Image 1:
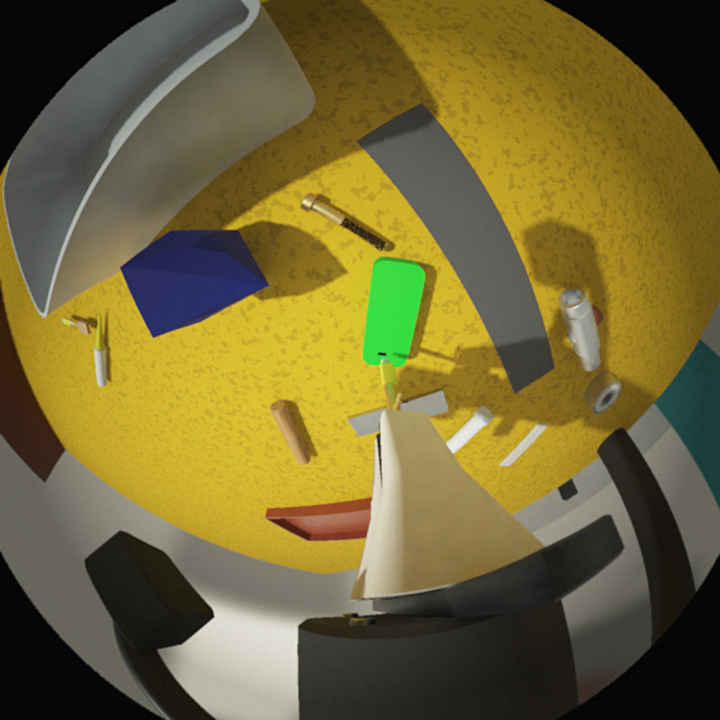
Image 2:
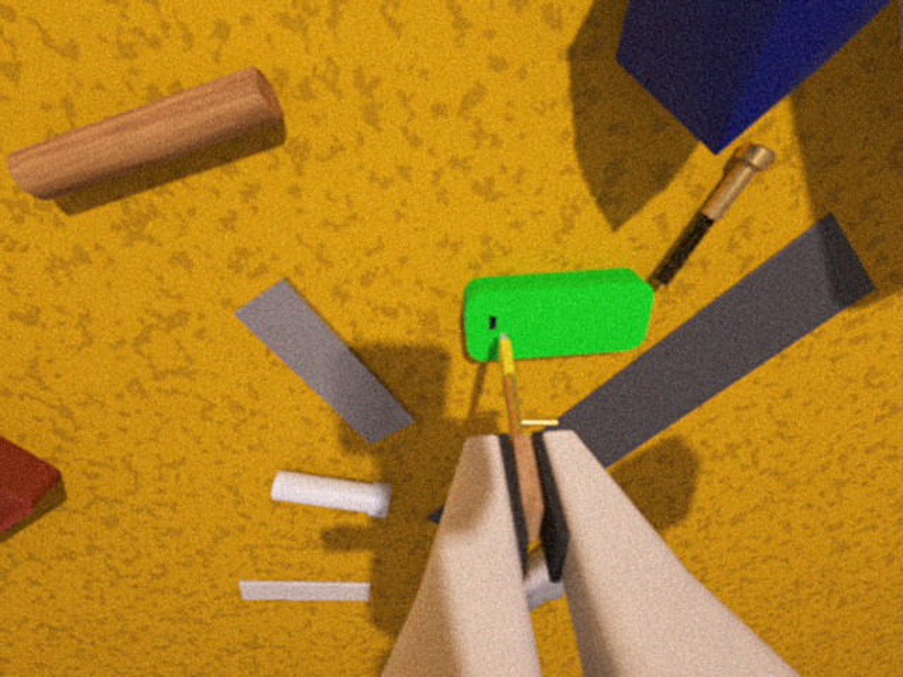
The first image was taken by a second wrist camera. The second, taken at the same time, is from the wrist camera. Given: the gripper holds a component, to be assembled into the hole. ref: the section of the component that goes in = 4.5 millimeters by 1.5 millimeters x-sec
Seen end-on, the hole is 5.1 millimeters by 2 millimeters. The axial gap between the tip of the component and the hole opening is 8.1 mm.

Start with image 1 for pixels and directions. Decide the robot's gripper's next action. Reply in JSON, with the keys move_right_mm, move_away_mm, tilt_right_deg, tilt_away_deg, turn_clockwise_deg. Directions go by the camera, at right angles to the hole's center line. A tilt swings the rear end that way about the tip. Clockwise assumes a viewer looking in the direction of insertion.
{"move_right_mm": -1.5, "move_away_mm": 1.7, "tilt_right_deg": -3, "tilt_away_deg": -5, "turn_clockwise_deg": -3}
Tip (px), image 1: (385, 359)
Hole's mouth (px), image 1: (382, 354)
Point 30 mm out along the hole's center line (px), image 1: (385, 390)
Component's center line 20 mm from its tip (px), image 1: (390, 386)
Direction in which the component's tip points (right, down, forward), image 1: [-0.04, -0.63, 0.78]
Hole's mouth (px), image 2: (492, 322)
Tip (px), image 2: (502, 339)
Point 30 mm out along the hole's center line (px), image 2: (508, 380)
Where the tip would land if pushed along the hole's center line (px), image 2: (498, 325)
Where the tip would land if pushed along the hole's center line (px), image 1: (384, 351)

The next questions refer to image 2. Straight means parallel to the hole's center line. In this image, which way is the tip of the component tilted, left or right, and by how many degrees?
Right, 5 degrees
